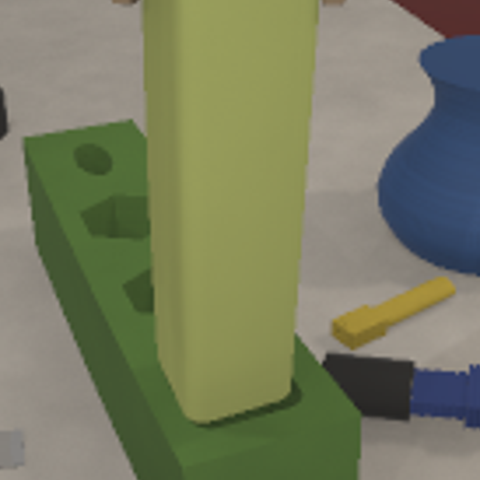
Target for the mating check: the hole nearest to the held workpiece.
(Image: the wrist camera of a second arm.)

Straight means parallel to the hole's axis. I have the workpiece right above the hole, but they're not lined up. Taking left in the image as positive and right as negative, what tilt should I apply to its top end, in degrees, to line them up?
2°

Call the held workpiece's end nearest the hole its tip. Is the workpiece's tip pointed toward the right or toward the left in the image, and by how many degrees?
Toward the left, 2°

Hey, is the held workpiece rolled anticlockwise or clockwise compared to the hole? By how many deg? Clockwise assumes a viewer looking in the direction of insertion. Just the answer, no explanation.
0 degrees

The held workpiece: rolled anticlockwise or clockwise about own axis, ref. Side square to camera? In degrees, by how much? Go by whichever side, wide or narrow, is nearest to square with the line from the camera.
22 degrees anticlockwise

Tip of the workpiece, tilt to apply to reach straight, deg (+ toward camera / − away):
11°

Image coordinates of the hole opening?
[232, 383]

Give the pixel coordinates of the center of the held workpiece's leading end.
[223, 373]

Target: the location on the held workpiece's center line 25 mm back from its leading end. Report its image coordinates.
[223, 304]

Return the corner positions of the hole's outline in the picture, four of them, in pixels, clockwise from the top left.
[158, 364], [262, 338], [310, 401], [197, 433]

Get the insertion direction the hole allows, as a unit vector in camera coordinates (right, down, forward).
[-0.01, 0.95, 0.32]

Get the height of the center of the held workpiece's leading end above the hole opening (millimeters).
2.9

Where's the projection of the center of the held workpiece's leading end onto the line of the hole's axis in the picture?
[231, 374]

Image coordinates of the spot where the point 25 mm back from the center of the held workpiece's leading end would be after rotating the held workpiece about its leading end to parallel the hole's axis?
[218, 291]

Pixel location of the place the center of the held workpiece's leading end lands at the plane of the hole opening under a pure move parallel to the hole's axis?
[223, 382]

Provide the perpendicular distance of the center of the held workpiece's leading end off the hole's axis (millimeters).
2.1
